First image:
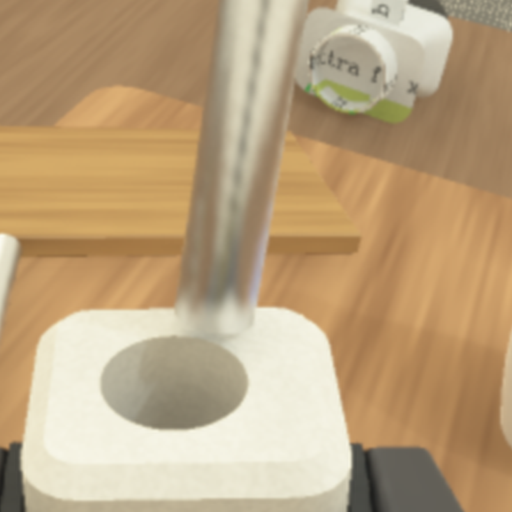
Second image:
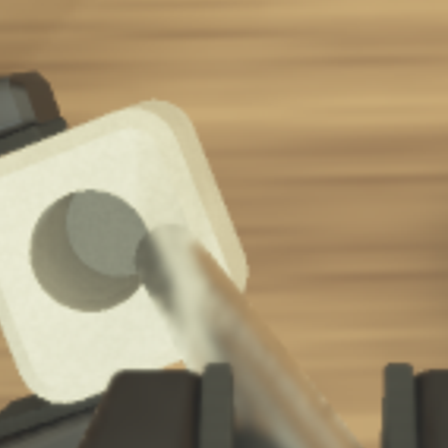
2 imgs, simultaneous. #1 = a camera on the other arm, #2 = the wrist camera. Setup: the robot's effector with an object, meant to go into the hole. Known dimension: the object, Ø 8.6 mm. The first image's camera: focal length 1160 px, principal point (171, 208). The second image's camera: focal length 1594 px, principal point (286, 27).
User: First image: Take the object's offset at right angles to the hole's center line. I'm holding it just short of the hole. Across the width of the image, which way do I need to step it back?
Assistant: To the left.

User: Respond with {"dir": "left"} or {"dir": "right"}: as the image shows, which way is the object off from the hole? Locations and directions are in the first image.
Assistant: {"dir": "right"}

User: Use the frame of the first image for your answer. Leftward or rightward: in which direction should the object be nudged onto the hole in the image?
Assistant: Leftward

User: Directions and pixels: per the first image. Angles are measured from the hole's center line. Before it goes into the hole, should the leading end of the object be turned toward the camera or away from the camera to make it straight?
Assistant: away

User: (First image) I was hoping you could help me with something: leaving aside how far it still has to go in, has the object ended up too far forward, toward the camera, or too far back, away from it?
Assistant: back

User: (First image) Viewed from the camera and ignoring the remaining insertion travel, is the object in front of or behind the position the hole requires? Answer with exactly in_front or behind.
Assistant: behind

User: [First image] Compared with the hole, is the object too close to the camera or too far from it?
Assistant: Too far

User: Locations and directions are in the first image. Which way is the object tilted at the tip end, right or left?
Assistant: Left

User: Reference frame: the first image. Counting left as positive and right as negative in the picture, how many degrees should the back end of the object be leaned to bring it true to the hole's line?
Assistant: 8°
